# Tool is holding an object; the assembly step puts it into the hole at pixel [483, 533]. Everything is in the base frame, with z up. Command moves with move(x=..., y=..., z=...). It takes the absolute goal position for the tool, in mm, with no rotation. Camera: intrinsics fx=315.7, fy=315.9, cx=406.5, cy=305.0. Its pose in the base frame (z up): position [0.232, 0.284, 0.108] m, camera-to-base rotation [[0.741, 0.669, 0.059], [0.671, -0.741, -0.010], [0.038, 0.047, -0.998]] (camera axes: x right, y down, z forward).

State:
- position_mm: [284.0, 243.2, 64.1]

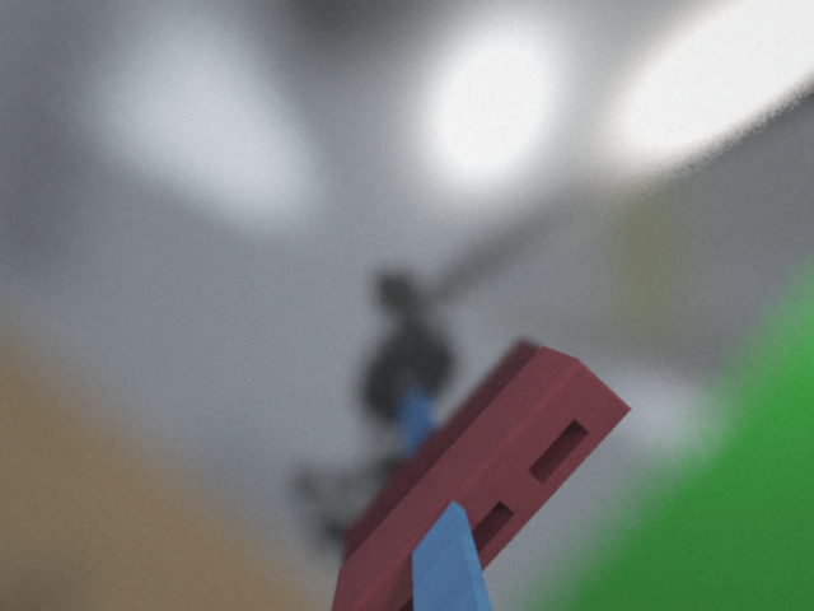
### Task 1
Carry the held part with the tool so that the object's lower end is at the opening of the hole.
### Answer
move(x=295.6, y=250.0, z=62.3)
